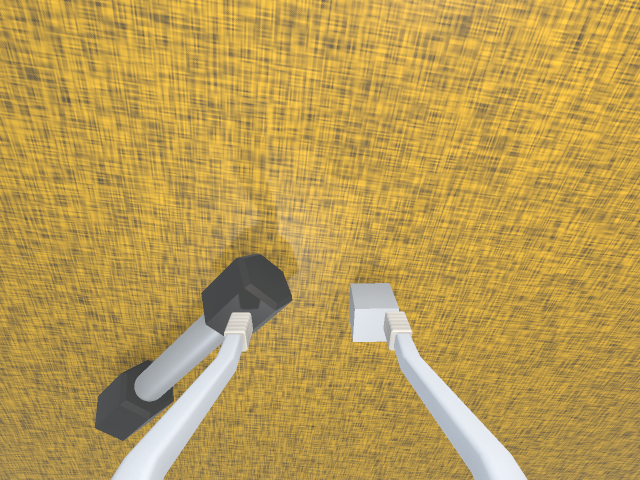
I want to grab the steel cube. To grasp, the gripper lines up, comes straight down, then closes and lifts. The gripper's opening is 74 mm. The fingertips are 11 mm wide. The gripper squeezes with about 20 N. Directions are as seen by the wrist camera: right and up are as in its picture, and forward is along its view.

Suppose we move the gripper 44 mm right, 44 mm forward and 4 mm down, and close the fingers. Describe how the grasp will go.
It's held firmly, and lifts cleanly.

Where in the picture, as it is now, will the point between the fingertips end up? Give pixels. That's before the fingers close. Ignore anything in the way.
(381, 309)

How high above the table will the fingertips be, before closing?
15 mm

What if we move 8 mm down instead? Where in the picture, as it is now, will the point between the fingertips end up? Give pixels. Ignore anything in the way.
(318, 335)

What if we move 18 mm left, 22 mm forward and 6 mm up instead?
(289, 302)

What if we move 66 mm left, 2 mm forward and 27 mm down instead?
(202, 366)

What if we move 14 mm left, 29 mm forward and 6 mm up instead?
(297, 299)

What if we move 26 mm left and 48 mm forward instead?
(282, 303)

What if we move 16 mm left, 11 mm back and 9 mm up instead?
(288, 309)
